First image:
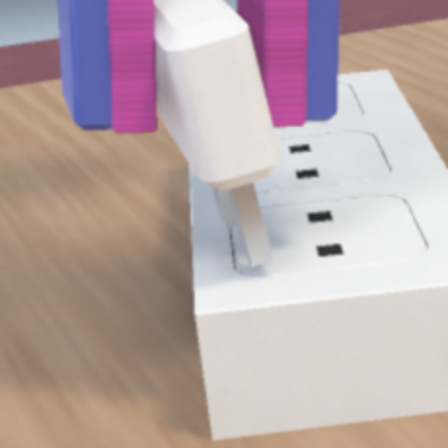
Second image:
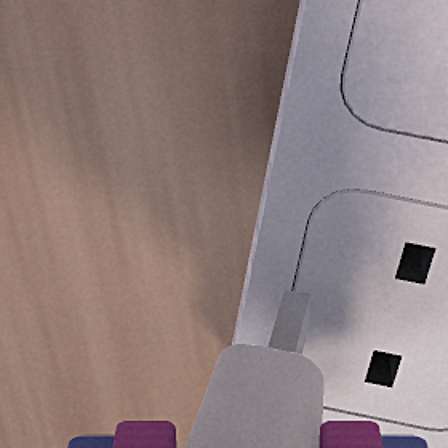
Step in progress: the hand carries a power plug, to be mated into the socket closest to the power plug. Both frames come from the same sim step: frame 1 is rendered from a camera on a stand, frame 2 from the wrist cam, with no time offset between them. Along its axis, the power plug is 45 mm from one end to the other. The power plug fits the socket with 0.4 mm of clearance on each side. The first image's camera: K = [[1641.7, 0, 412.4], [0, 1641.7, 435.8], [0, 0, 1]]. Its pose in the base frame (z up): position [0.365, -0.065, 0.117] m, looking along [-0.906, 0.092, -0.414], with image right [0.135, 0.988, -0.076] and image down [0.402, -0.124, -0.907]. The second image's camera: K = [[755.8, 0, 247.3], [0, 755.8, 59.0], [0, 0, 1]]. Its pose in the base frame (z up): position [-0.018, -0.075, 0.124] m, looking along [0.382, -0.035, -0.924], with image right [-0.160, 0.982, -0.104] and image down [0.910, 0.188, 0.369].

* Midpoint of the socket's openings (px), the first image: (324, 233)
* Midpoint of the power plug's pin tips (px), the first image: (246, 240)
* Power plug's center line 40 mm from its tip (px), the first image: (189, 29)
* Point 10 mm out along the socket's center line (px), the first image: (319, 182)
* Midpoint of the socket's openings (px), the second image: (398, 318)
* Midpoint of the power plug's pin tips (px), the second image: (296, 356)
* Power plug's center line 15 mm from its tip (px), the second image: (277, 433)
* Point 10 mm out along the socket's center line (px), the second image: (403, 363)
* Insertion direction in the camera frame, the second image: [0.10, -0.37, 0.92]
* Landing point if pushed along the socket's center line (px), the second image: (297, 343)
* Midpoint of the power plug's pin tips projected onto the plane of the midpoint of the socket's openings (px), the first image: (248, 256)

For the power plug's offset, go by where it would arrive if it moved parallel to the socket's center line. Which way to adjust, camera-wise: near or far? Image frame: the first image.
Far.

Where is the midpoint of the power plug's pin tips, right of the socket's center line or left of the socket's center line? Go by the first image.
Left

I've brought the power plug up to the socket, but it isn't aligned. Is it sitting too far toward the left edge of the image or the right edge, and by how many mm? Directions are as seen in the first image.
The left edge, 14.7 mm

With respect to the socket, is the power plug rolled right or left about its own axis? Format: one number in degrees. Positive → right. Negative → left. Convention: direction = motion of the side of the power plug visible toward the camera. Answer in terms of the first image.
9.4

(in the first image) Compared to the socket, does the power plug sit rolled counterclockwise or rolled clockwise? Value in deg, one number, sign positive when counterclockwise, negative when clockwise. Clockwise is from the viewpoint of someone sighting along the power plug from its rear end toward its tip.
9.4

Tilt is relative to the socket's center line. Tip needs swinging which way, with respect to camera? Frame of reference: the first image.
Toward the camera.

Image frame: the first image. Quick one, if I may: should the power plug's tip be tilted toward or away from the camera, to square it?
Toward

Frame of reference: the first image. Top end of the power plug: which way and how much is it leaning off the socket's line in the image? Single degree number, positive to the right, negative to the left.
-7.4°

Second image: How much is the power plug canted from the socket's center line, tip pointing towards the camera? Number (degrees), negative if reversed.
2.7
